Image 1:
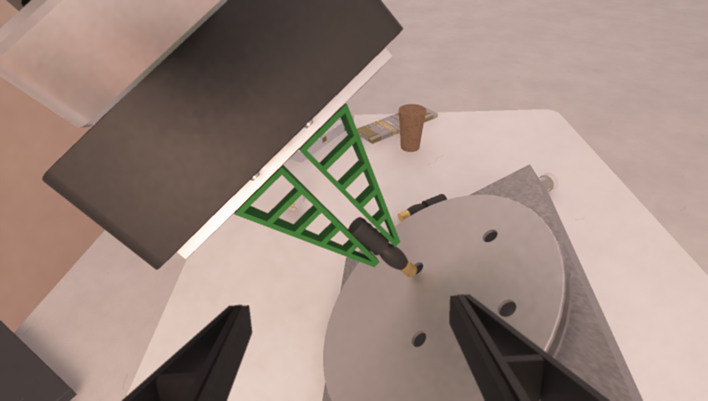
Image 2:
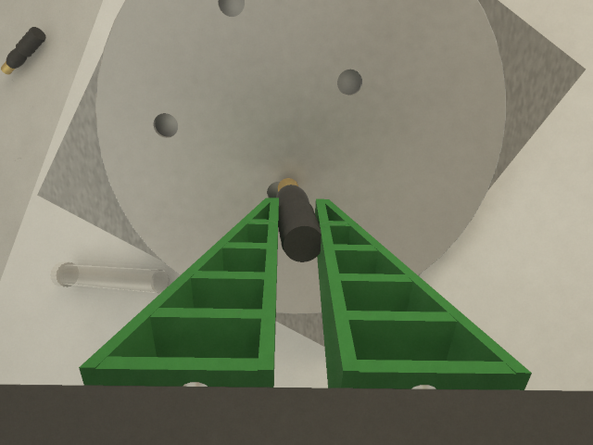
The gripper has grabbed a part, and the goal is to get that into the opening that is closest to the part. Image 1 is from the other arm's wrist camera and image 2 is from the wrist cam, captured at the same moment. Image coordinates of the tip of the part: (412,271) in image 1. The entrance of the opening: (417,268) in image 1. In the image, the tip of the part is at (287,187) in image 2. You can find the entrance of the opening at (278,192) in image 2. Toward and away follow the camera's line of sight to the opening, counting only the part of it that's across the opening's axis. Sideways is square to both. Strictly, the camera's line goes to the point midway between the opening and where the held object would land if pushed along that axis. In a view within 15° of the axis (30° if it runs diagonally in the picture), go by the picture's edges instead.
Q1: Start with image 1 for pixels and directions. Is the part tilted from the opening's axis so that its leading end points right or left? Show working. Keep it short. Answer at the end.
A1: Leading end at (412,271)
30 mm back along its center line: (375,241)
If it were straight, that would be at (379,239)
The difference has a component of 4.6 px left
At about 1.93 px/mm, that's 4.6 / 1.93 = 2.4 mm
Its rear end leans asin(2.4 / 30) = 5° that way, so its leading end points right
Answer: right
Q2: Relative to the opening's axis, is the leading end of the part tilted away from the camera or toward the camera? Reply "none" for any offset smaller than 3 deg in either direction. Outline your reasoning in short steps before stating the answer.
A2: If it were straight, the part would be seen about 52° from end-on
It's seen about 54° from end-on
Its rear end leans 54 - 52 = 2° away from the camera, so its leading end points toward the camera
Answer: none
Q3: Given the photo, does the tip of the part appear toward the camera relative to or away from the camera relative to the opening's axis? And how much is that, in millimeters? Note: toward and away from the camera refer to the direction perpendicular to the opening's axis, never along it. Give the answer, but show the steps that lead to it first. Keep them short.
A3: Image 1: leading end at (412,271), opening at (417,268)
Image 2: leading end at (287,187), opening at (278,192)
Let g be the gap along the axis, d the offset away from image 1's camera, and s the offset to the right in image 1
s ≈ -3.3 mm
In image 1 it looks 0.5 mm out along the axis: 0.78 g + 0.62 d + 0.01 s = 0.5
In image 2 it looks -1.9 mm out along the axis: 0.3 g + 0.95 d + 0.03 s = -1.9
Solving: g = 2.9 mm, d = -2.8 mm
Answer: toward, 2.8 mm
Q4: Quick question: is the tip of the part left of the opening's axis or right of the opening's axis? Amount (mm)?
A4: left, 3.3 mm
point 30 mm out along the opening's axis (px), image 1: (385,235)
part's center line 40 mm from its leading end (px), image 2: (301,236)
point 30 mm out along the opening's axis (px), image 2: (277,223)
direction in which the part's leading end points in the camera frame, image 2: [-0.10, -0.38, 0.92]
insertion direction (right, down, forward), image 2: [-0.02, -0.35, 0.94]
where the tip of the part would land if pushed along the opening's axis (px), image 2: (287,185)
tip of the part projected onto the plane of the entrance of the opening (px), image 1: (415,274)
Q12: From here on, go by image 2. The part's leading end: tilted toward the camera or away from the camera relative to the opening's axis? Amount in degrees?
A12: toward, 2 deg
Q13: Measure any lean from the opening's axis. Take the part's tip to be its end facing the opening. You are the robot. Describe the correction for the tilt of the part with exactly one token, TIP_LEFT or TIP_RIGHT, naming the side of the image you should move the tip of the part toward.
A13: TIP_RIGHT
